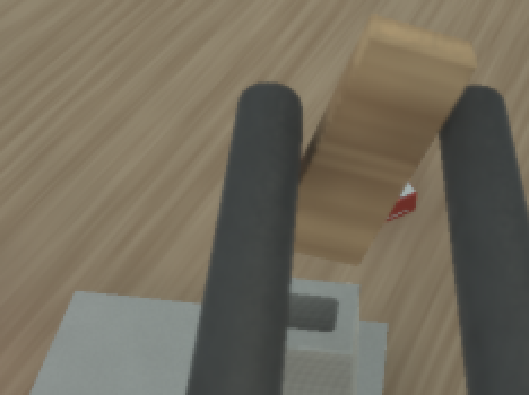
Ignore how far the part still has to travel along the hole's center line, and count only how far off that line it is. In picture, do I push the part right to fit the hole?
No
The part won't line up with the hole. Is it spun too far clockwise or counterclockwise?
It's spun 6° too far counterclockwise.
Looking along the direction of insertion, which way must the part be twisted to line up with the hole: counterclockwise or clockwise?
clockwise
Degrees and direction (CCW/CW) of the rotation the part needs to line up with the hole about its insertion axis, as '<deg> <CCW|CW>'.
6 CW
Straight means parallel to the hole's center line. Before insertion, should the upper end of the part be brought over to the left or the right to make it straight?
left
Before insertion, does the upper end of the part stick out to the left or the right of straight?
right
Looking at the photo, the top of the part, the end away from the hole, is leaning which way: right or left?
right
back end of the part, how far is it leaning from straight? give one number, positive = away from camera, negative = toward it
-3°
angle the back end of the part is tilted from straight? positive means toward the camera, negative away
+3°
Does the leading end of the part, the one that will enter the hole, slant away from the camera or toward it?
away
